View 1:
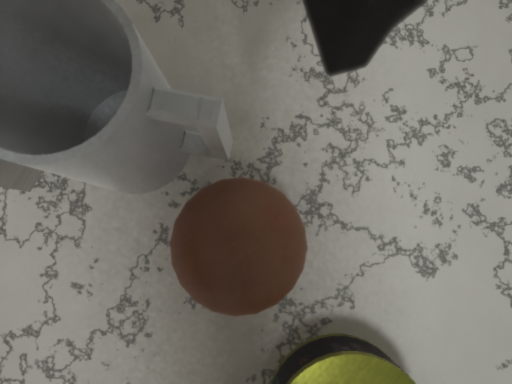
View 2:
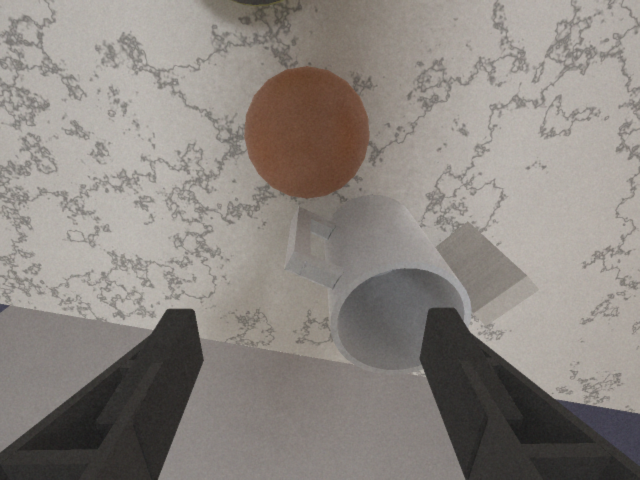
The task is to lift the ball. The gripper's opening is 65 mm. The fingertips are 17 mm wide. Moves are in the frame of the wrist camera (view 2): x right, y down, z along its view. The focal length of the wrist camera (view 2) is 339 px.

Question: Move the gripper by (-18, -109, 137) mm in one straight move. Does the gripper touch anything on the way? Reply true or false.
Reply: true

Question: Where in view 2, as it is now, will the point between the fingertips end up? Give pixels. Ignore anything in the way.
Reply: (290, 123)

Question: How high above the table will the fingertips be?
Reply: -12 mm
